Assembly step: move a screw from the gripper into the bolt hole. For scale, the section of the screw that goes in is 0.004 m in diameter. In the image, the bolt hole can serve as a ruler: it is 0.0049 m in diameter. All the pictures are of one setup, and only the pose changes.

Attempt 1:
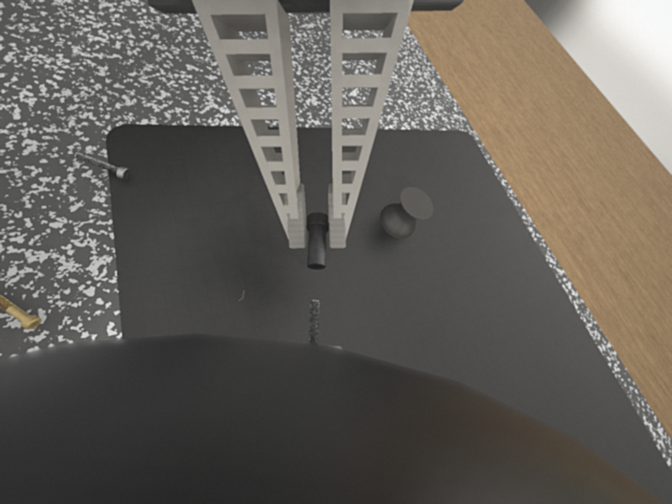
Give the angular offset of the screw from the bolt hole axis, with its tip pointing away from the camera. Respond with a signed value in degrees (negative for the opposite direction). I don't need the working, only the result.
0
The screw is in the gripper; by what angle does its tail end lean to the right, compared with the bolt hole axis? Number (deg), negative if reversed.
0
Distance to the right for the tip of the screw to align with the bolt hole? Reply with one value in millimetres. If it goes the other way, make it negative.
0
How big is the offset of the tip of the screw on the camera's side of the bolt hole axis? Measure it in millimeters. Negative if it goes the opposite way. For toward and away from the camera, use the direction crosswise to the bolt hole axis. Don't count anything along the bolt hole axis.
0
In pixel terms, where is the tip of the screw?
(315, 301)
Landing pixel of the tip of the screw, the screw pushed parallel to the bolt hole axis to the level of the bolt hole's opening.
(316, 266)
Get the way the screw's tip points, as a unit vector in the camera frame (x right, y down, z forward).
[0.01, -0.92, 0.40]

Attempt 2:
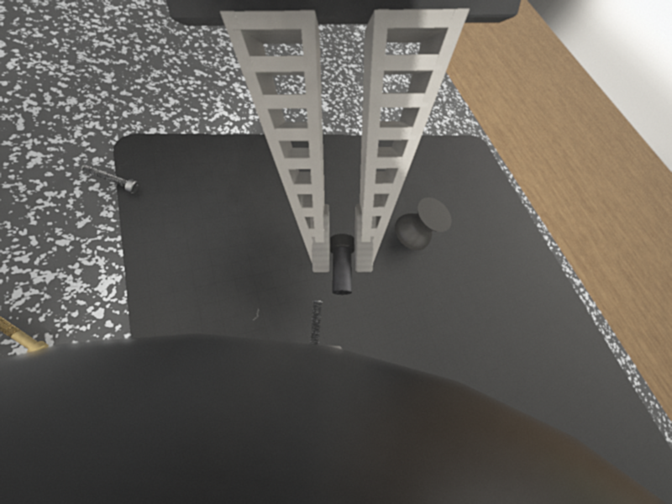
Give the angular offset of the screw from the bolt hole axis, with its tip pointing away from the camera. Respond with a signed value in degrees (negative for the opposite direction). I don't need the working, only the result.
-8
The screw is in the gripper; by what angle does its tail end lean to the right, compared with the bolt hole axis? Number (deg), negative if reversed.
-3
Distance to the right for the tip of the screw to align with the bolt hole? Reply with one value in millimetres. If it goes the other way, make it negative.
+10
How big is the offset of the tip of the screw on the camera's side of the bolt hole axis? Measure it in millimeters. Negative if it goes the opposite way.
0
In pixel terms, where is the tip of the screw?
(317, 301)
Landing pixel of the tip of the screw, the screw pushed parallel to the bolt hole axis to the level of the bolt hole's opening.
(317, 292)
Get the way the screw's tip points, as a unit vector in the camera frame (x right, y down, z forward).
[0.06, -0.96, 0.26]

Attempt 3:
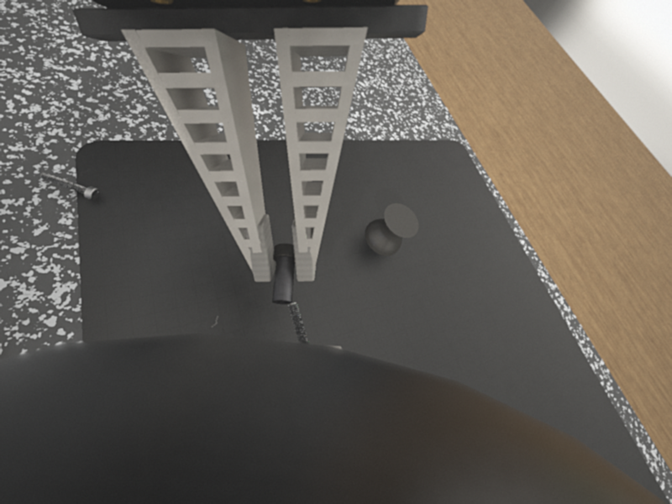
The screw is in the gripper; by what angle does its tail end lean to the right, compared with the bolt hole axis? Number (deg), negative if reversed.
+20
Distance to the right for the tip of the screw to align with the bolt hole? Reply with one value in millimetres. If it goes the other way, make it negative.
-4
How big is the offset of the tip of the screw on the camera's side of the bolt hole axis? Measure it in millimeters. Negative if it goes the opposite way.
+1
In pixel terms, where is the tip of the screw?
(292, 304)
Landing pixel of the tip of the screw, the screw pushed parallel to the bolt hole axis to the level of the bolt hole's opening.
(292, 302)
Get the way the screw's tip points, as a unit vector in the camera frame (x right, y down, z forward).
[-0.34, -0.88, 0.34]

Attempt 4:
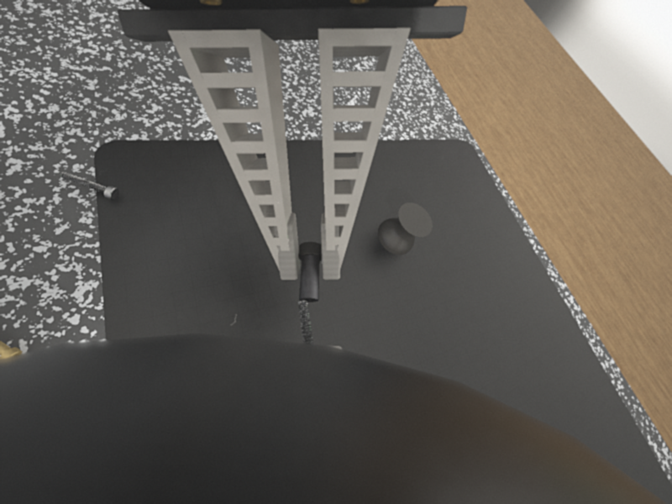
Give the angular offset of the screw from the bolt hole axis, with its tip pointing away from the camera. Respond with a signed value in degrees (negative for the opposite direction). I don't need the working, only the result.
+2
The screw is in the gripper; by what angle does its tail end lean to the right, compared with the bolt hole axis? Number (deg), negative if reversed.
+11
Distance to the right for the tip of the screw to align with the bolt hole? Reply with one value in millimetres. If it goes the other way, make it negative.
+2
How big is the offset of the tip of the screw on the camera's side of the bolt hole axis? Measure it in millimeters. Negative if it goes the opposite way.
0
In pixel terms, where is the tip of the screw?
(302, 302)
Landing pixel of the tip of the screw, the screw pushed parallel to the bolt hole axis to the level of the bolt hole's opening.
(302, 300)
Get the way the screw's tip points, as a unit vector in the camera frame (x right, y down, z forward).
[-0.18, -0.90, 0.39]
